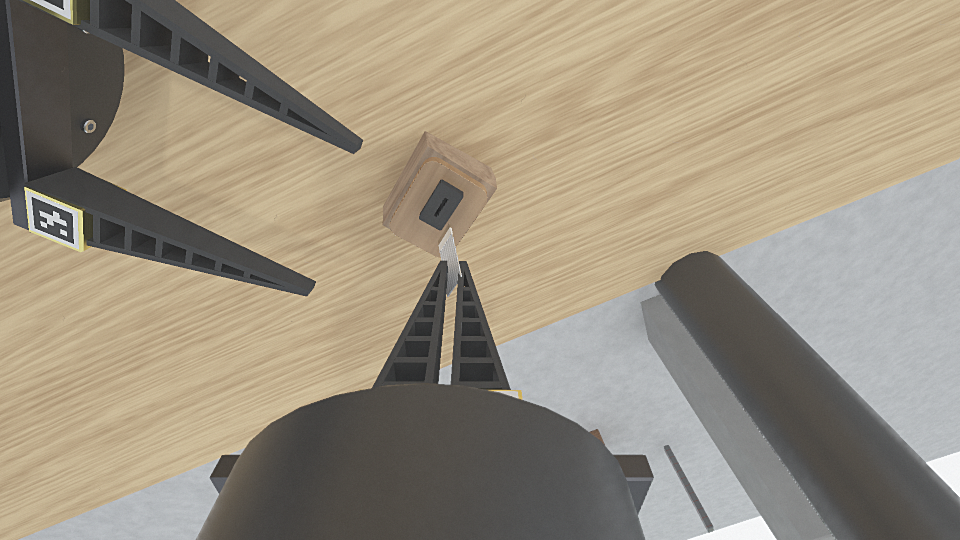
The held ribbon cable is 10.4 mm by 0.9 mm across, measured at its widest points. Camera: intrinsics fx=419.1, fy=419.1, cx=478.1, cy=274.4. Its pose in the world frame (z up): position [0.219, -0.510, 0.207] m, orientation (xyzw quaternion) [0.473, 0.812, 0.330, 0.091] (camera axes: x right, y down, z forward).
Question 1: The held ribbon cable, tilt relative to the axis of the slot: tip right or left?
Left
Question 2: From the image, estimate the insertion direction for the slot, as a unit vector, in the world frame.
[0.00, 0.19, -0.98]
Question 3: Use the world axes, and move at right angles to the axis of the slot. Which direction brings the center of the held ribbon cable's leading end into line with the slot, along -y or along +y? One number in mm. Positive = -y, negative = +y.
3.6
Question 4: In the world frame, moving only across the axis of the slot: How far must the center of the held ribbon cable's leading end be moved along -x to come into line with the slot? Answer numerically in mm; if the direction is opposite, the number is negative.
0.0
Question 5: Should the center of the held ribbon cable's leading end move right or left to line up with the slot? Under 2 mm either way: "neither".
Left
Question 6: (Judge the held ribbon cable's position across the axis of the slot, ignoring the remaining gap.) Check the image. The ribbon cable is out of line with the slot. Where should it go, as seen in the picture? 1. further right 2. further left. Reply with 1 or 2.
2
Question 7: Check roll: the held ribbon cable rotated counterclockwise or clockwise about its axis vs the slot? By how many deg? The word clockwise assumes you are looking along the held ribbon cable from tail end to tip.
1° counterclockwise
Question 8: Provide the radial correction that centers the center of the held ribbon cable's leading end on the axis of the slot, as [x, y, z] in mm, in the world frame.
[0.0, -3.6, -0.7]
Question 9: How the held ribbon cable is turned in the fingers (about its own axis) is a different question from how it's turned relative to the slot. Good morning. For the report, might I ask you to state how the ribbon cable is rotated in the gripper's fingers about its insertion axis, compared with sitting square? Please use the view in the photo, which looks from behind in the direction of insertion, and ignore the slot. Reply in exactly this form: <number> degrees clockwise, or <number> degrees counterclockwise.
31 degrees clockwise
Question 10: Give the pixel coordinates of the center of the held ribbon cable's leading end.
(444, 232)
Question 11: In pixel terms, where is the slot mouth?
(440, 207)
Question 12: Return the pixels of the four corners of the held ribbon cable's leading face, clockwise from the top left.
(448, 223), (450, 223), (439, 241), (437, 240)
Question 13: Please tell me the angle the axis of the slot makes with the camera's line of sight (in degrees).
25
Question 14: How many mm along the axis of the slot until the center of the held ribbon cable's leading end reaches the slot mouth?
23.2 mm
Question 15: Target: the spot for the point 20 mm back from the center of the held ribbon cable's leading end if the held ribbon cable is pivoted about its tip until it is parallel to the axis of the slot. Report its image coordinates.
(441, 254)
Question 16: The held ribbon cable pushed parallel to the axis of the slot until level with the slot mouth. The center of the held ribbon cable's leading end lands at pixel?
(447, 211)
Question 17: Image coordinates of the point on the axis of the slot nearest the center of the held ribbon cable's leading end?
(437, 228)
